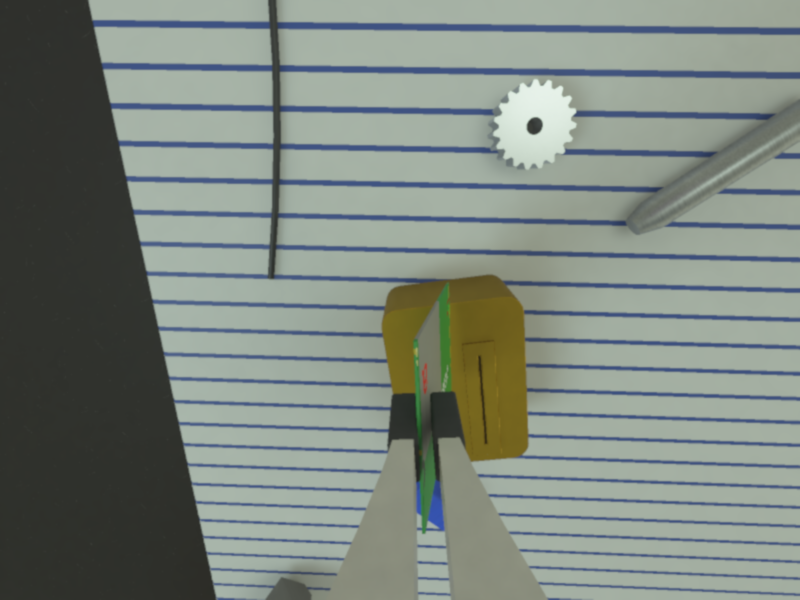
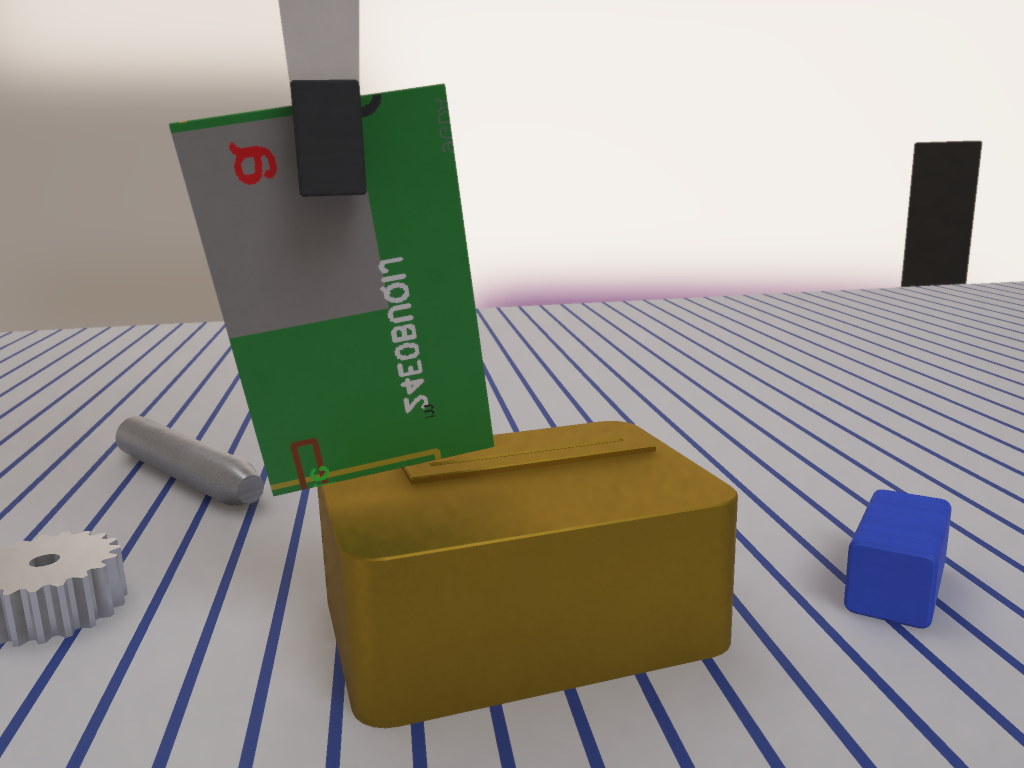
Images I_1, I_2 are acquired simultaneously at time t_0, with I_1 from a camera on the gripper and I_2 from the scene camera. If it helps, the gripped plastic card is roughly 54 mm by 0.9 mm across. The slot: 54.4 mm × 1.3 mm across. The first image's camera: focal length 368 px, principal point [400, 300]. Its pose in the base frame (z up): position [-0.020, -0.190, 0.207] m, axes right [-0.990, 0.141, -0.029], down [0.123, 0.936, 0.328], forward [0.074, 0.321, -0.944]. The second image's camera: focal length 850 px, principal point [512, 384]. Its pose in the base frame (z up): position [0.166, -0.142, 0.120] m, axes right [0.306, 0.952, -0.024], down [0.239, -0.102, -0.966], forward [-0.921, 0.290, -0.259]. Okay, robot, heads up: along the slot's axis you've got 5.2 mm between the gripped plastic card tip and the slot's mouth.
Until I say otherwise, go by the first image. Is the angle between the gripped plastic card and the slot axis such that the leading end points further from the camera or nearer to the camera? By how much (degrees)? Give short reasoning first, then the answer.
Leading end at [449, 338]
50 mm back along its center line: [436, 383]
If it were straight, that would be at [463, 400]
The difference has a component of 20.8 px nearer to the camera
At about 2.5 px/mm, that's 20.8 / 2.5 = 8.3 mm
Its rear end leans asin(8.3 / 50) = 10° that way, so its leading end points further from the camera
So: Further, 10 degrees
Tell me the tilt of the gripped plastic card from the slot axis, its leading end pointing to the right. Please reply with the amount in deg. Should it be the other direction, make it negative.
8
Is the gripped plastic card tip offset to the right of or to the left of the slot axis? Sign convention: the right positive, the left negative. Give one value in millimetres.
-7.5
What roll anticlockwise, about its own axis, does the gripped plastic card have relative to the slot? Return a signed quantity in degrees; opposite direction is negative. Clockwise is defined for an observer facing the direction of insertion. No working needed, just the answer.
-4
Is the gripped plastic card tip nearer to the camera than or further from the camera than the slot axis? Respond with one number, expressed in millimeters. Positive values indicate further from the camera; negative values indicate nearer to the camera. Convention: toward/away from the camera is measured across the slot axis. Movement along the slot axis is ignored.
-43.1
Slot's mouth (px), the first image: [483, 402]
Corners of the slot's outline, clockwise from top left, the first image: [478, 358], [480, 358], [487, 443], [485, 443]
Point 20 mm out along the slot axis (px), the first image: [491, 427]
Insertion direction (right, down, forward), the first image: [0.03, -0.33, 0.94]
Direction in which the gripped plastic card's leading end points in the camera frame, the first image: [0.22, -0.21, 0.95]
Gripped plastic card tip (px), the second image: [386, 470]
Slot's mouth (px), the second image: [529, 451]
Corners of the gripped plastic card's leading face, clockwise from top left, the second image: [279, 493], [488, 446], [489, 448], [279, 495]
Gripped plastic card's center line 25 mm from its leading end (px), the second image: [367, 378]
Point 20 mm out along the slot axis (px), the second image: [527, 380]
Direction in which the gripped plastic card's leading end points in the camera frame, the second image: [0.11, 0.89, 0.45]
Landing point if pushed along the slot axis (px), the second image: [387, 490]
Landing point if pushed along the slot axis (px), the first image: [448, 333]
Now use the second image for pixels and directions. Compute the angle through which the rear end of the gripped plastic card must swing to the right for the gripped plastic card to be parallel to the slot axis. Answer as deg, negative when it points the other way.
6
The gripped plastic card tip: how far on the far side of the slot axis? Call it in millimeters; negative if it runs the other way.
-23.5
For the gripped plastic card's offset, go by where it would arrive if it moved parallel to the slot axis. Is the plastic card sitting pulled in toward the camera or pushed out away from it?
Pulled in toward the camera, 23.5 mm.
